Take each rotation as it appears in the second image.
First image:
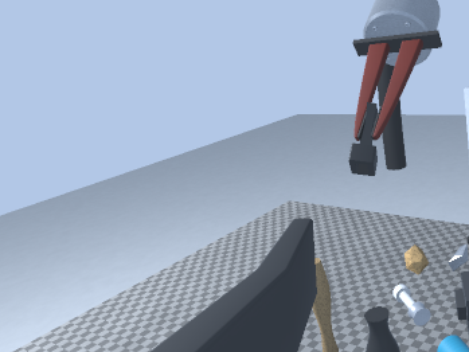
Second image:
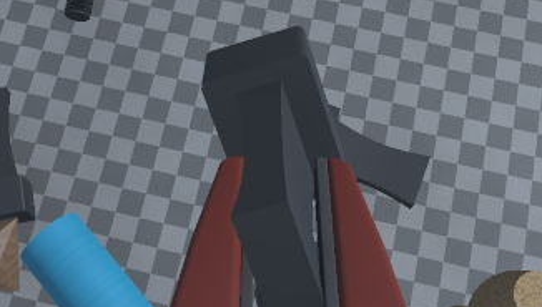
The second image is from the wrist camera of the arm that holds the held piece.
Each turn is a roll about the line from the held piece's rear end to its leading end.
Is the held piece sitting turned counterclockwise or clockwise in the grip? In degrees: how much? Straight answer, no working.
19° counterclockwise
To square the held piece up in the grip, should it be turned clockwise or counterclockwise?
clockwise
